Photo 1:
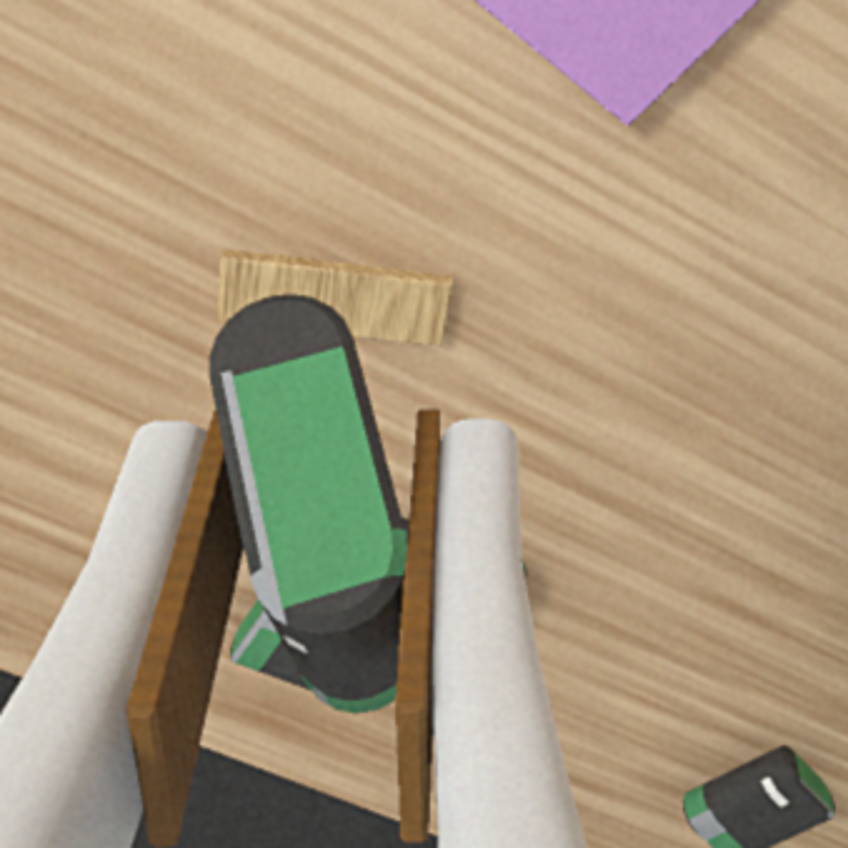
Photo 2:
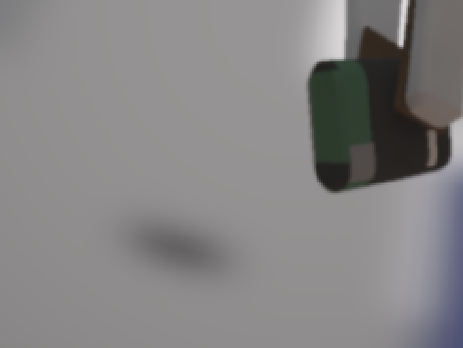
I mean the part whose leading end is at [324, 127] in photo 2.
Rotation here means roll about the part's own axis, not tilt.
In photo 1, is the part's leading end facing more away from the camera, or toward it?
away

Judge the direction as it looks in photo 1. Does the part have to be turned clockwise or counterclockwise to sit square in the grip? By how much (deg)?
17 degrees clockwise

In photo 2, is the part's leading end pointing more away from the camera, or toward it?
toward
